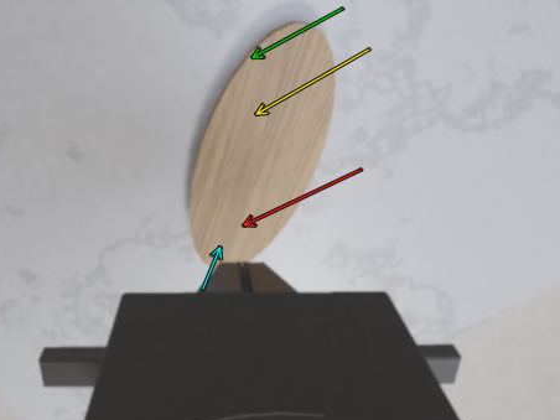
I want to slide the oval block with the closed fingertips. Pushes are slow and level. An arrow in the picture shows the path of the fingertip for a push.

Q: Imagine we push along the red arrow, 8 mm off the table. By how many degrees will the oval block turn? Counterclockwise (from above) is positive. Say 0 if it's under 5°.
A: -22
